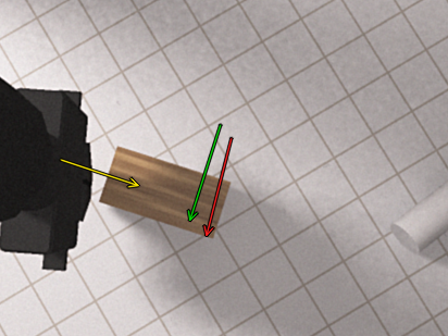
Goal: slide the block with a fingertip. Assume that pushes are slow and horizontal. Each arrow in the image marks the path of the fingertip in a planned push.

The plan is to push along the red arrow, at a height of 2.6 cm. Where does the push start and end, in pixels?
From (231, 138) to (206, 235)

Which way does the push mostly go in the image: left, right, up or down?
down

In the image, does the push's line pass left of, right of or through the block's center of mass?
Right of it

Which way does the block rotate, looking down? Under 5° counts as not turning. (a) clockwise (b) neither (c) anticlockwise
a
